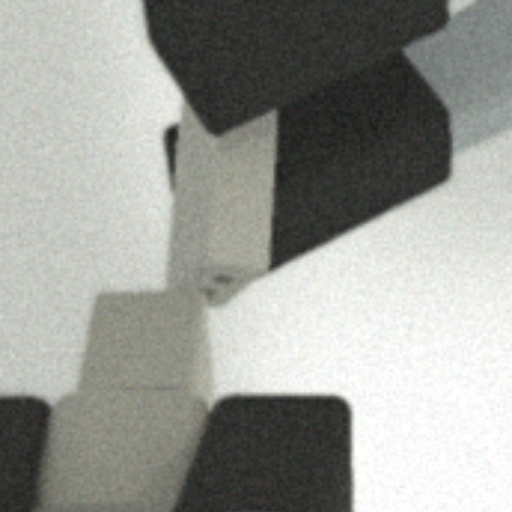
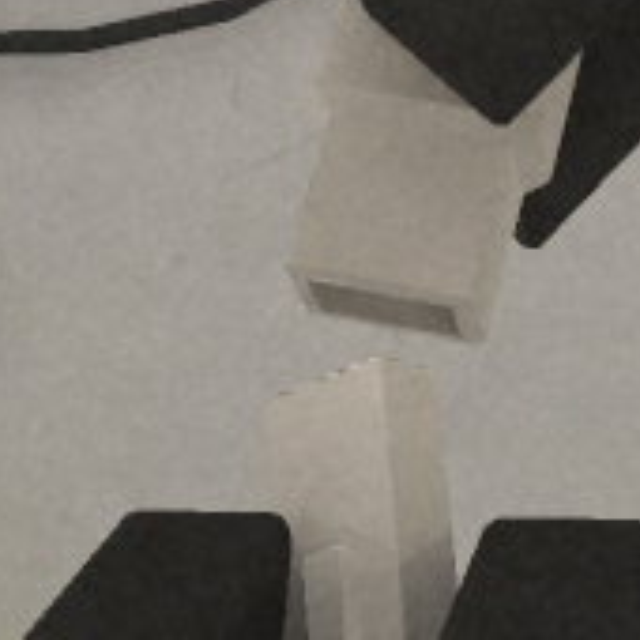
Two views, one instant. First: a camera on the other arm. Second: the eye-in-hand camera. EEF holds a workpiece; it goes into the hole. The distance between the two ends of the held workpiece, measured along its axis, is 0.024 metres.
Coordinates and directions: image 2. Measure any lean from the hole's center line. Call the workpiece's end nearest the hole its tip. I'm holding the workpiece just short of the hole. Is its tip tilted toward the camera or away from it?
Away from the camera.

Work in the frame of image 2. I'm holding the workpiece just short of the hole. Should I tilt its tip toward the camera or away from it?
Toward the camera.

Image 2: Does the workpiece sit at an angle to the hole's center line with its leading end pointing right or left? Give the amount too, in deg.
left, 20 degrees

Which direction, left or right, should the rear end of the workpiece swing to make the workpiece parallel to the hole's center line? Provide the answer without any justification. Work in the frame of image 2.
left

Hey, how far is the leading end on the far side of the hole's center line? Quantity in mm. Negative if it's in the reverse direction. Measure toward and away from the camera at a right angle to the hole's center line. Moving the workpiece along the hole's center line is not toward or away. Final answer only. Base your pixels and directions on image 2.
-4

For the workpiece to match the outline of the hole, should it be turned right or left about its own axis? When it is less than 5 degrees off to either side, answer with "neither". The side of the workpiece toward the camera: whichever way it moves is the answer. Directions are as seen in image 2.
right

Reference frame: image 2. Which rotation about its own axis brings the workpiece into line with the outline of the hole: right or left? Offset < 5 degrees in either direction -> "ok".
right

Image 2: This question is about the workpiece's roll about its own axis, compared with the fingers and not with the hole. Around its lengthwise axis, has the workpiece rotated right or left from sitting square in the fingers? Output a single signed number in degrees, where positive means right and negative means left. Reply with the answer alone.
-31
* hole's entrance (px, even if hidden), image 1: (156, 342)
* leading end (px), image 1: (215, 286)
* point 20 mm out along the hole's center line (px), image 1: (184, 174)
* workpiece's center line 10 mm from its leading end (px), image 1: (223, 178)
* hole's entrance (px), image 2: (385, 309)
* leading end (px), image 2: (351, 382)
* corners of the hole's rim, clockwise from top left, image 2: (306, 279), (451, 307), (462, 338), (320, 311)
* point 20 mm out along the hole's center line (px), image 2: (296, 628)
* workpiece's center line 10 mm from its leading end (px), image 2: (364, 546)
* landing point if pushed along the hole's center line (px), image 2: (377, 287)
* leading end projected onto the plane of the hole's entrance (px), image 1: (207, 341)

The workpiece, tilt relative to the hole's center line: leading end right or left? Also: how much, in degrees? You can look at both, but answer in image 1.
right, 4 degrees

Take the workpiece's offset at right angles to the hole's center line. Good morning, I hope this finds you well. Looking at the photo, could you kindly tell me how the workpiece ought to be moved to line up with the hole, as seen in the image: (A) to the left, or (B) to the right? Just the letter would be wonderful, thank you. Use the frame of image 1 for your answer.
A

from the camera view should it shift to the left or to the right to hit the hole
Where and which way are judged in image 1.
to the left
